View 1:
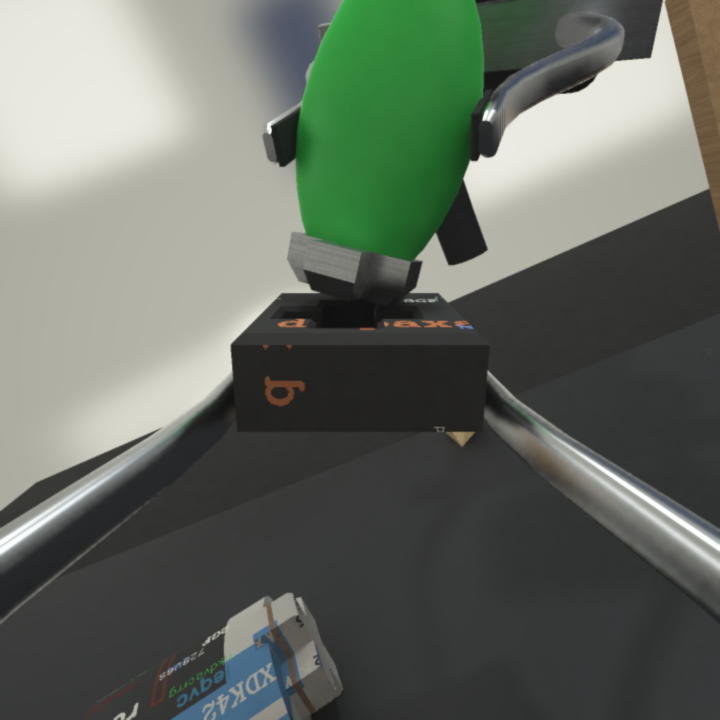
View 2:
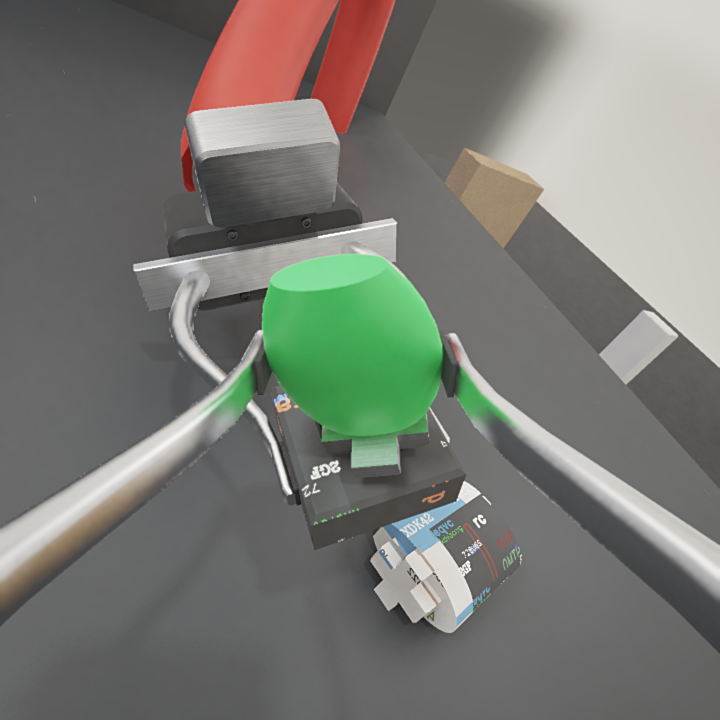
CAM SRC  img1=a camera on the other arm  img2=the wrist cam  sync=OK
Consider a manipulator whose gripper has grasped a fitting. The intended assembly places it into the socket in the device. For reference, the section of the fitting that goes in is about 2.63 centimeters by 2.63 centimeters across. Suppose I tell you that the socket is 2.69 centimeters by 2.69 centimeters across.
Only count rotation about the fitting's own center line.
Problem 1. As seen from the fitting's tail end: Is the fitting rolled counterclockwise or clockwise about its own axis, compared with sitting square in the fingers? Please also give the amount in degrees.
0°
